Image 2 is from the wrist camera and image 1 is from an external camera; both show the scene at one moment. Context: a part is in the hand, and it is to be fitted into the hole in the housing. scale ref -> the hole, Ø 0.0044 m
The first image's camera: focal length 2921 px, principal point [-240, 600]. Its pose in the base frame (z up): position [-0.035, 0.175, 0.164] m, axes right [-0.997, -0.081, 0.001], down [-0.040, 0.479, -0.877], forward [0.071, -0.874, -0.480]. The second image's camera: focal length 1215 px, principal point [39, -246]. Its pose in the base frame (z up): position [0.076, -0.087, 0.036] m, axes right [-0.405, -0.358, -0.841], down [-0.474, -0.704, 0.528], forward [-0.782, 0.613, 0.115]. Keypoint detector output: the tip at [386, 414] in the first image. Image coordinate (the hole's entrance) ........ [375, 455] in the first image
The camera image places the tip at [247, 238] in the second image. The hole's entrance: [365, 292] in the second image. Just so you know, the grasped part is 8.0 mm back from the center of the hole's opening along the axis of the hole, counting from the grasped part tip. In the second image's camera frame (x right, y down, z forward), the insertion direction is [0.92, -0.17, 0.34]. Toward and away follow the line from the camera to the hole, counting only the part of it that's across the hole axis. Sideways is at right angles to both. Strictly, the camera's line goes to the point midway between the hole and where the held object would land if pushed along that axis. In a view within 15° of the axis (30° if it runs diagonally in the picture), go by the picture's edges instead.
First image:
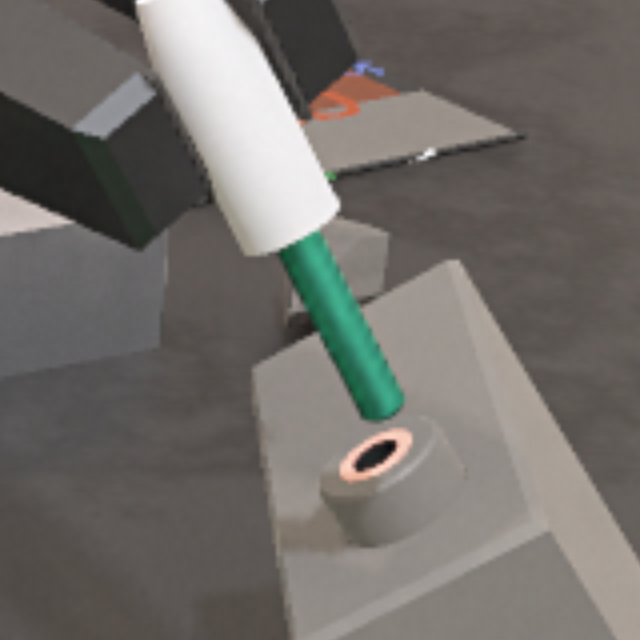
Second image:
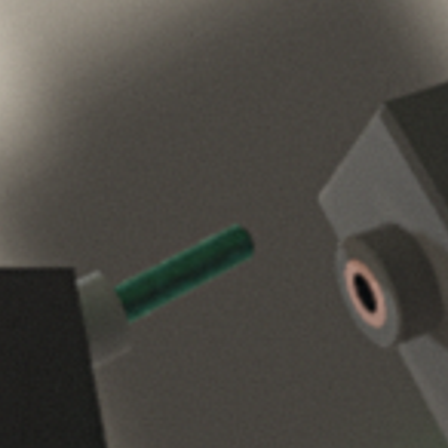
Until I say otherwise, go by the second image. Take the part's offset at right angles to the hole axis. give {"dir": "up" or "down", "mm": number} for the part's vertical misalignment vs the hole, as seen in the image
{"dir": "up", "mm": 9}

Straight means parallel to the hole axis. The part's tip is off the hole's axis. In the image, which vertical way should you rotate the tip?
Down

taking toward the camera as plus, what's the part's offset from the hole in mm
-7 mm

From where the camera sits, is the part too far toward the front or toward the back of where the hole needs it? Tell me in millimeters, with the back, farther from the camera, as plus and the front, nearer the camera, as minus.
+7 mm
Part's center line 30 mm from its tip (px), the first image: [225, 99]
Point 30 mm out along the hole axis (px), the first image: [203, 182]
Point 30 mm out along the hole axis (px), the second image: [118, 388]
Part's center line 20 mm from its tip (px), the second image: [96, 318]
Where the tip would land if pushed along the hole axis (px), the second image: [306, 217]
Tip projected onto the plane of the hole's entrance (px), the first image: [432, 487]

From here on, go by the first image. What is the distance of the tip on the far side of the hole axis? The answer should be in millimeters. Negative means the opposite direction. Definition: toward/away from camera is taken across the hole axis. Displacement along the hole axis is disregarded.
-11

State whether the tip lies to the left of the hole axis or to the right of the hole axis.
Right
